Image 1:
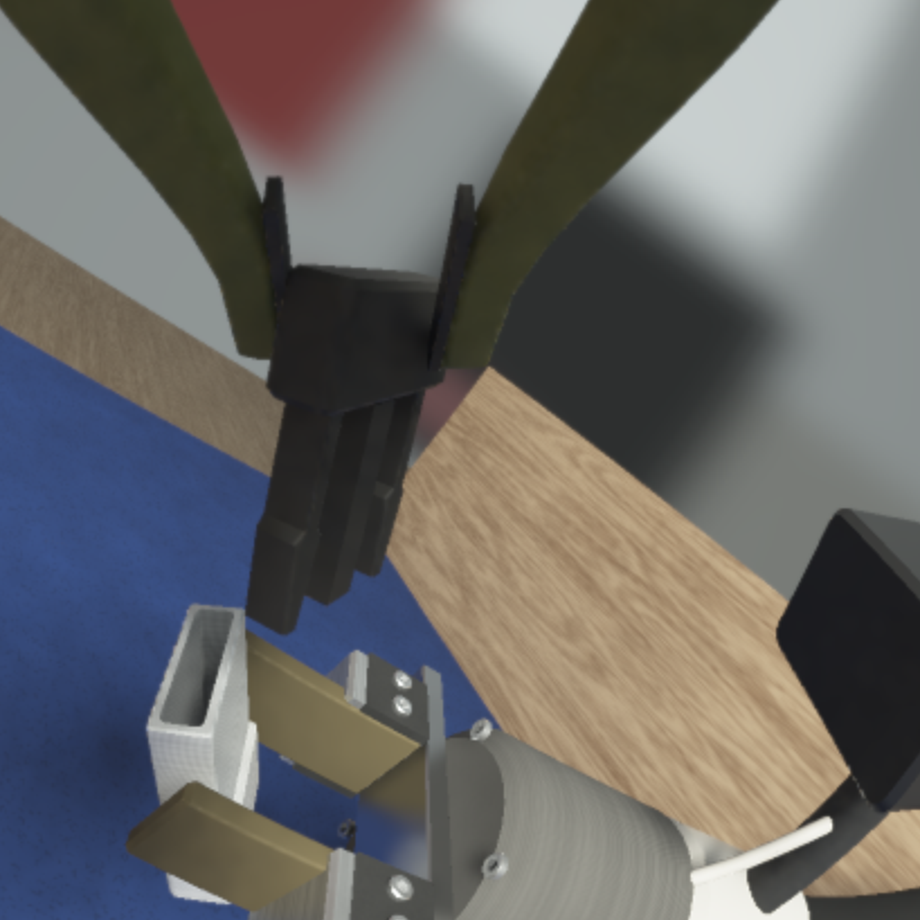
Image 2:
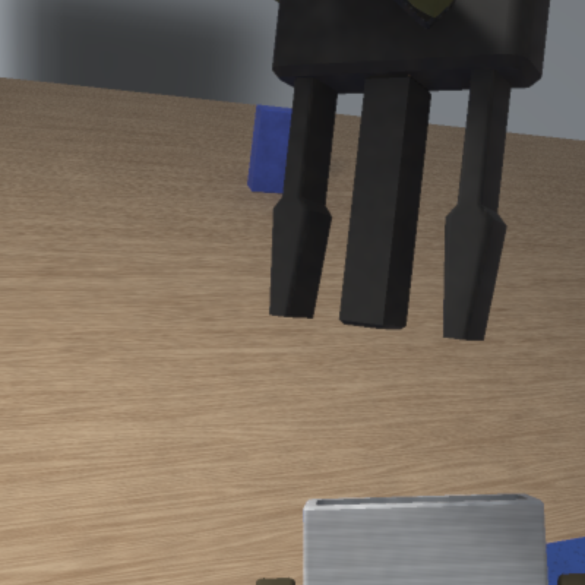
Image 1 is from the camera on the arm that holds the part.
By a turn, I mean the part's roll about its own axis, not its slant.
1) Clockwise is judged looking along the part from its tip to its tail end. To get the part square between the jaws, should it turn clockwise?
Yes

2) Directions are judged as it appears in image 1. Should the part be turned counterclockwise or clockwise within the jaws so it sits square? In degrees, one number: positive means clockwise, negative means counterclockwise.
-29
